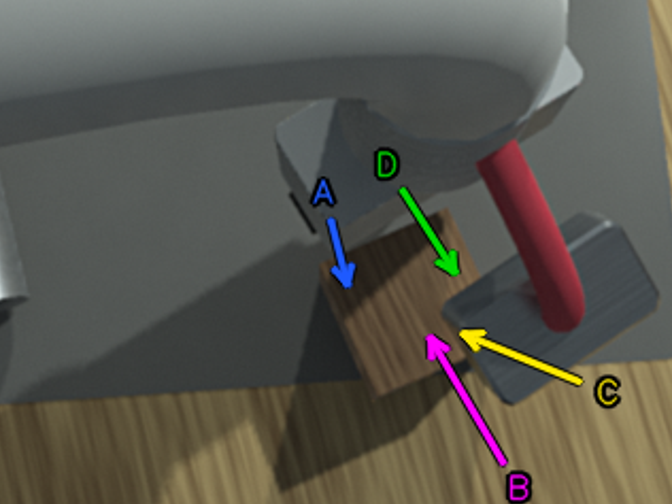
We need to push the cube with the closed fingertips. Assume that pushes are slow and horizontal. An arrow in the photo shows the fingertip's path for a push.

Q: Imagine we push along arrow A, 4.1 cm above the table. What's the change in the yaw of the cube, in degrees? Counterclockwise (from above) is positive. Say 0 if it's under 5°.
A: 16
